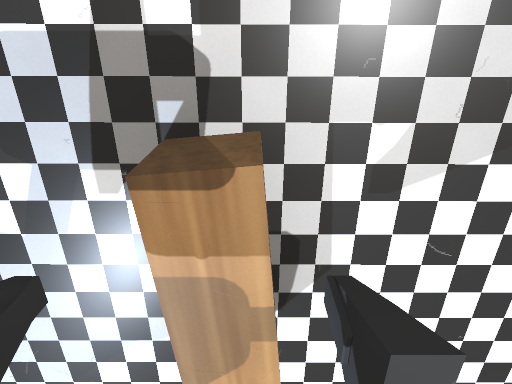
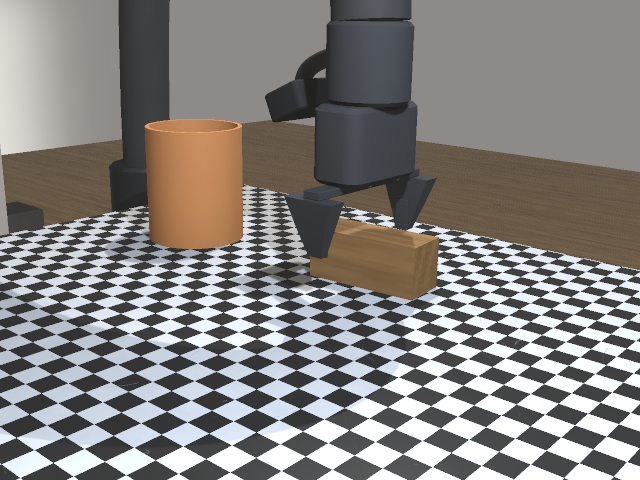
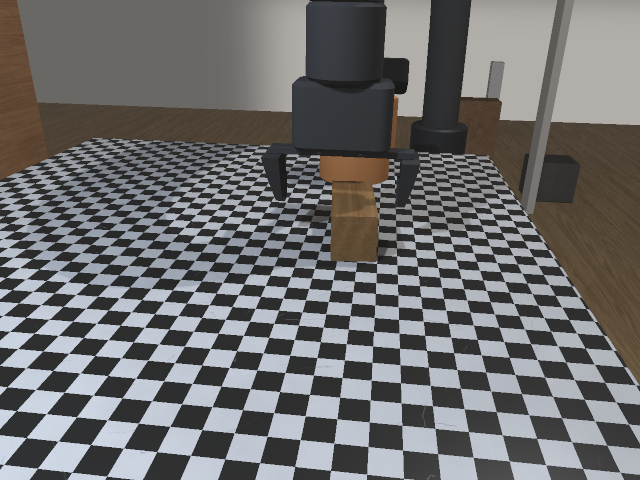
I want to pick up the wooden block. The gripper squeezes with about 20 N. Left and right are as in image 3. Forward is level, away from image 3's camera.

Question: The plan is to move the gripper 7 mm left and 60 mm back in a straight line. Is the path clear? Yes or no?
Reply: Yes
